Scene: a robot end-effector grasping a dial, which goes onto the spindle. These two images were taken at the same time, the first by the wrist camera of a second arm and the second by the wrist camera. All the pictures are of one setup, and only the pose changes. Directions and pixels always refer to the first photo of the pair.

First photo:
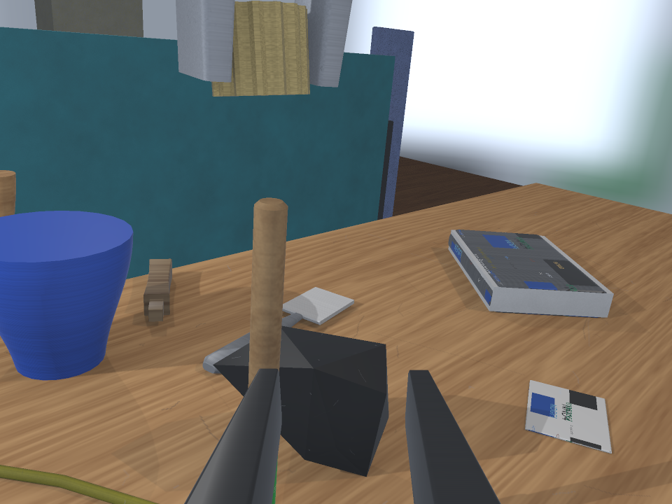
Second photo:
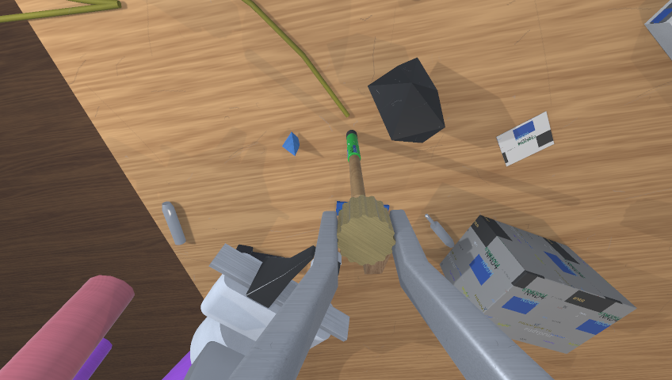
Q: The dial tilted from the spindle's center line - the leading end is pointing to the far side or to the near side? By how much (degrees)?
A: near side, 5 degrees
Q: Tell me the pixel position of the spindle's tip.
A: (271, 201)

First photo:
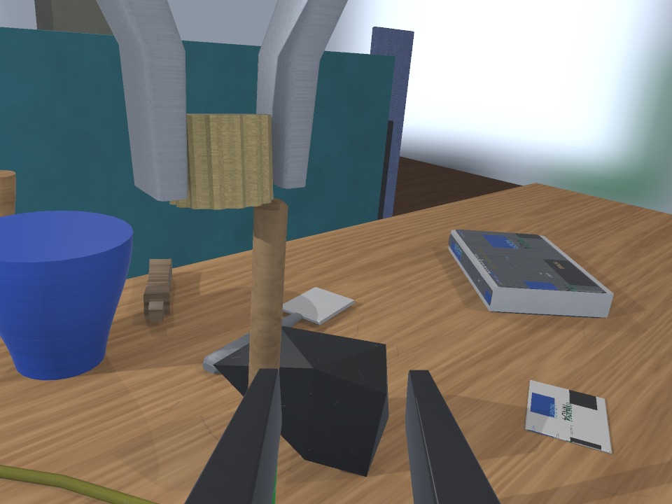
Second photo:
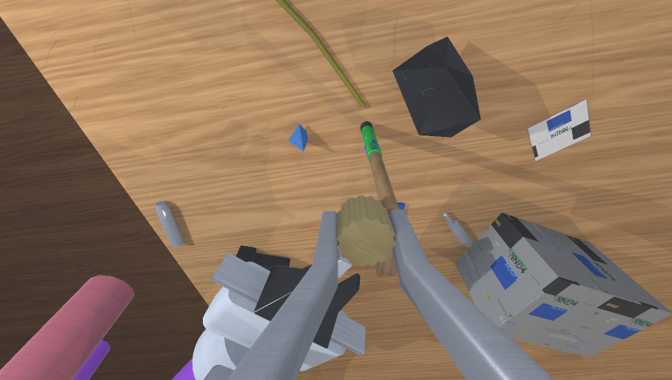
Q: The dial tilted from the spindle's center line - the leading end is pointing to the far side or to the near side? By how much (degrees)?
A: near side, 6 degrees
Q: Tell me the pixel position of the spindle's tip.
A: (271, 201)
